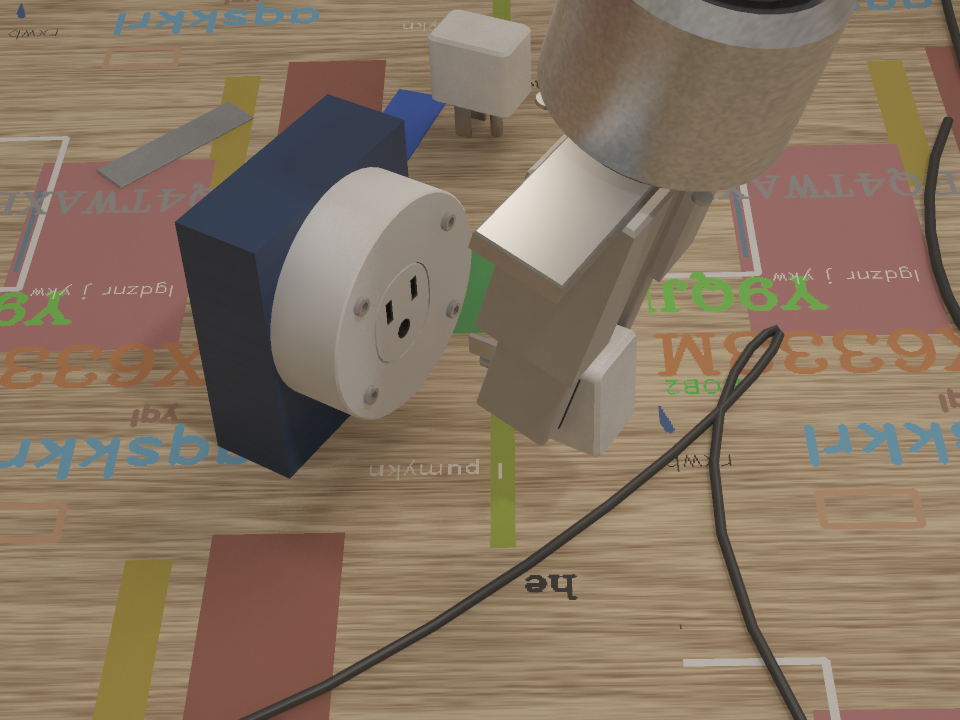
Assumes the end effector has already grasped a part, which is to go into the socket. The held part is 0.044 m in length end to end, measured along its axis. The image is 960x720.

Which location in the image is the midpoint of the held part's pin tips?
x=482, y=342
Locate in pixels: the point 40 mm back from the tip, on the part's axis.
x=604, y=390
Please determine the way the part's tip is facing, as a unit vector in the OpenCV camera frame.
[-0.85, -0.34, 0.41]
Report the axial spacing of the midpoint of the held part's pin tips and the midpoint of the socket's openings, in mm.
27.5 mm
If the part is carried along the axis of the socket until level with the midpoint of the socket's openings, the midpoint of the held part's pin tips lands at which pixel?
x=402, y=311
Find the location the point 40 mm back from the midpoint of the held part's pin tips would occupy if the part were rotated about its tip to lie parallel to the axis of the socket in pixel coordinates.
x=604, y=390
